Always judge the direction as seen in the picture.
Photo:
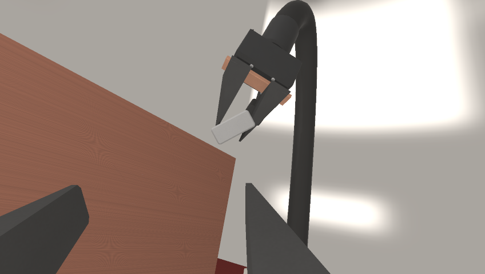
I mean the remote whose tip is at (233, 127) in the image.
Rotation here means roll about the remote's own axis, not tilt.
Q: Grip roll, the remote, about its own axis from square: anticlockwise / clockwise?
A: clockwise

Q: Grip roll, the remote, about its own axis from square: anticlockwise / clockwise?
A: clockwise
